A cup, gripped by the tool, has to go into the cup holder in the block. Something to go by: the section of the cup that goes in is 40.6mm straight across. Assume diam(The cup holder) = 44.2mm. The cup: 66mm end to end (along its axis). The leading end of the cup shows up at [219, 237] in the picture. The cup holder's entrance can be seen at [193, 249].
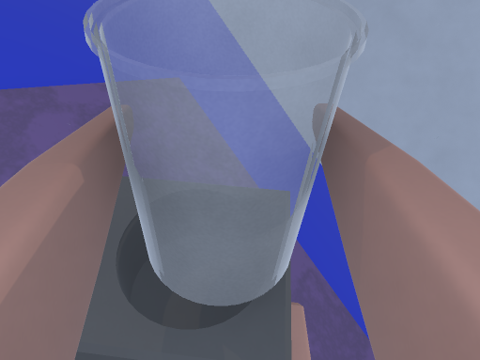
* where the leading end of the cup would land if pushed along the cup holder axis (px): [220, 245]
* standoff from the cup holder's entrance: 4.2 mm
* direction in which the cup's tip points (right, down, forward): [-0.02, 0.83, 0.56]
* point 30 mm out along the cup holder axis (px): [186, 181]

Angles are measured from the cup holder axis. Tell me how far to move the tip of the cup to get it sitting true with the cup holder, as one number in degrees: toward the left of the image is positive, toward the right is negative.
-2°

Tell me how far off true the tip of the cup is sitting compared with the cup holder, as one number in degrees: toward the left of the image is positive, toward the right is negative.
2°

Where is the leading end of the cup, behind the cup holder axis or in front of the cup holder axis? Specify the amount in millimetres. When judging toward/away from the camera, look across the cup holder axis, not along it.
0.4 mm behind

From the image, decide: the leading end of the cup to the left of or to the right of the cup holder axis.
right

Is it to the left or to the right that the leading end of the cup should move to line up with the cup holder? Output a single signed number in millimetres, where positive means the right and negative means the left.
-7.8

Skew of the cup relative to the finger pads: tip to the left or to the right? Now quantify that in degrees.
2° left
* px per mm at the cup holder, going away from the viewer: 3.1

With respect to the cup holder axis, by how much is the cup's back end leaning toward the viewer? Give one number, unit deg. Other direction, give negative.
-6

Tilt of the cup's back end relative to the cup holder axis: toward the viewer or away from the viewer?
away
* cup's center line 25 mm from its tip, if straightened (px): [218, 180]
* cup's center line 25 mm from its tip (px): [221, 172]
